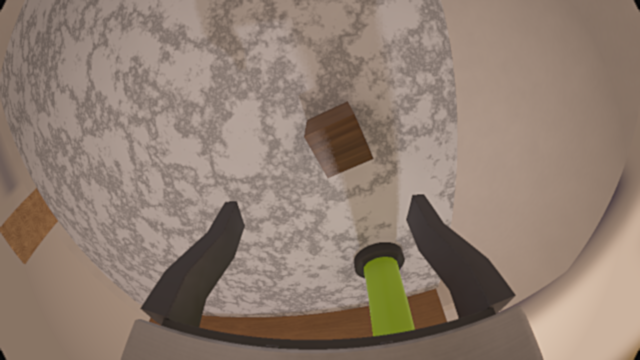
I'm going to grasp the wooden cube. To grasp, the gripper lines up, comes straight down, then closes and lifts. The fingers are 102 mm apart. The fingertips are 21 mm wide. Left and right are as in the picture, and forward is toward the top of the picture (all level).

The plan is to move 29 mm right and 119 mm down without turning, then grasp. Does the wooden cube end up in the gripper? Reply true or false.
true
